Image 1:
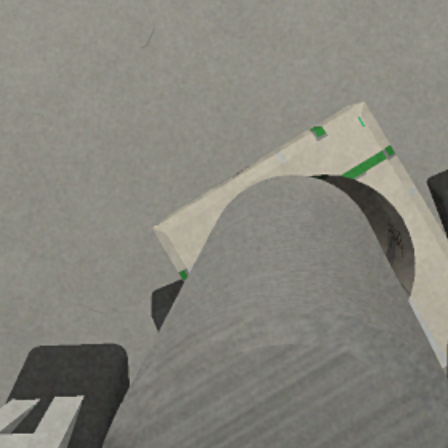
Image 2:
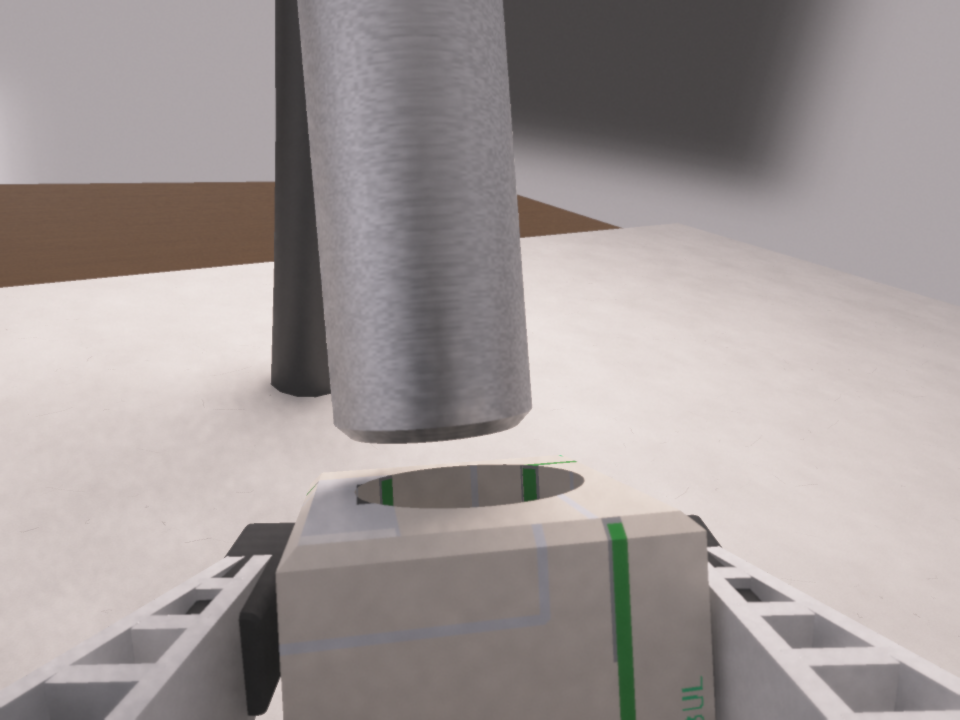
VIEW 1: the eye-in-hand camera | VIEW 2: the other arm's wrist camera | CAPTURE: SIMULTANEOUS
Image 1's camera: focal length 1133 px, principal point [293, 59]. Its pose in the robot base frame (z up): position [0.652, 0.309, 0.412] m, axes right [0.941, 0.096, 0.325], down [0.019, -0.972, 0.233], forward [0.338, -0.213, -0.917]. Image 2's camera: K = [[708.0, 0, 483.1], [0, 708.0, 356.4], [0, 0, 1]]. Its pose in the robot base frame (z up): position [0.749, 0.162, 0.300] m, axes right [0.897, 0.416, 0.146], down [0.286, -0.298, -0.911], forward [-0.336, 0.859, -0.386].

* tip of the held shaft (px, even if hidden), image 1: [292, 257]
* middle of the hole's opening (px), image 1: [325, 265]
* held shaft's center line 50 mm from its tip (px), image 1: [292, 327]
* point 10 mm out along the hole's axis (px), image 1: [328, 272]
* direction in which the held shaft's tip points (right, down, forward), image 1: [0.00, 0.01, 1.00]
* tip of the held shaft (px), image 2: [435, 428]
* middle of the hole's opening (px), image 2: [470, 482]
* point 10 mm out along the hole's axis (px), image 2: [466, 407]
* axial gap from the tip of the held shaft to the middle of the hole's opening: 7.0 mm
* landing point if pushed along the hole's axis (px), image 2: [437, 479]
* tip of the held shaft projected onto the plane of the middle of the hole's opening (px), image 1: [291, 253]
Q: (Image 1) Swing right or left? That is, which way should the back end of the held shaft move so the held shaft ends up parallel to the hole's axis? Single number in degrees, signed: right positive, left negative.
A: 1
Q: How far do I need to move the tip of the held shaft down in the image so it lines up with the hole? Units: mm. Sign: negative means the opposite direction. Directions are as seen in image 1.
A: 2.0
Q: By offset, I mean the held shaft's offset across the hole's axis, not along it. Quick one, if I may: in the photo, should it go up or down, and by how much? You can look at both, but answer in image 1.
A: Down, 2.0 mm
